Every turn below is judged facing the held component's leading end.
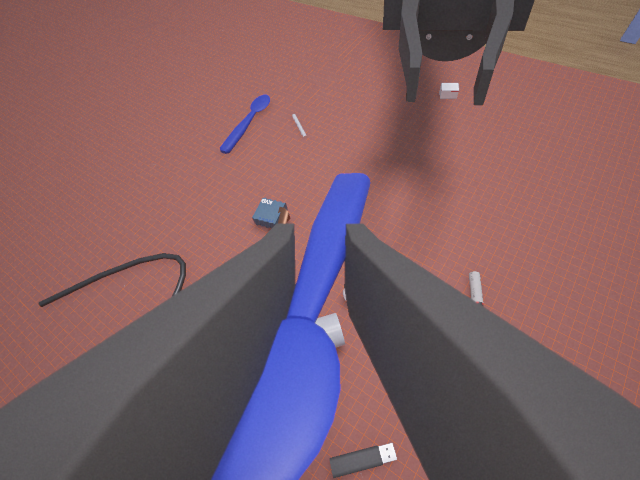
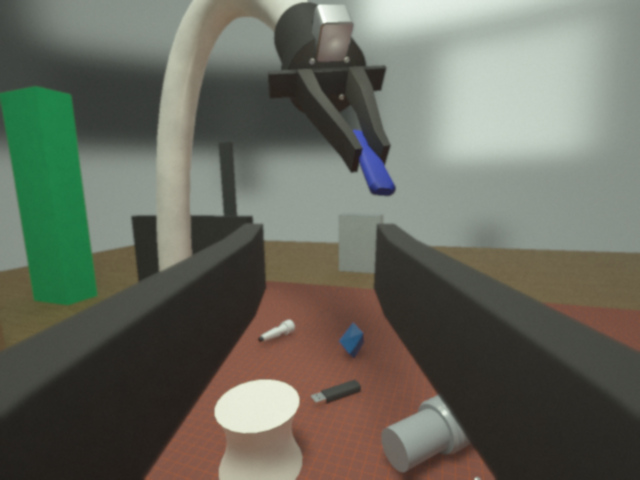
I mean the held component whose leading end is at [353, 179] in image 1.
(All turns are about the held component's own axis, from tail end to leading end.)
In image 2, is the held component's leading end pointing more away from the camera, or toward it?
toward
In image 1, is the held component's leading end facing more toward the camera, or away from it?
away
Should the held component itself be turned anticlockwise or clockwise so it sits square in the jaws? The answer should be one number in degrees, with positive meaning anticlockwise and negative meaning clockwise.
+7
